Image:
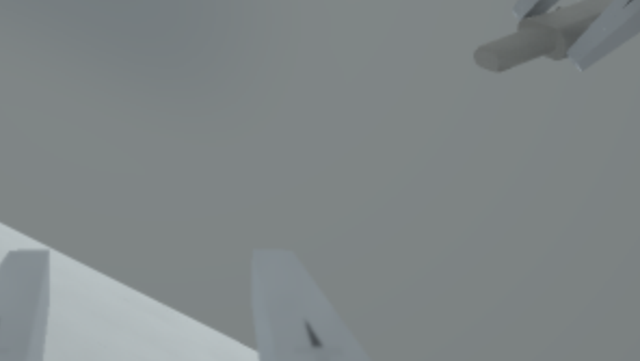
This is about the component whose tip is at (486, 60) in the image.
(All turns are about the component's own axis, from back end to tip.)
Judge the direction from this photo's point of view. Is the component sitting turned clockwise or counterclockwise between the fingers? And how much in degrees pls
Counterclockwise, 21 degrees
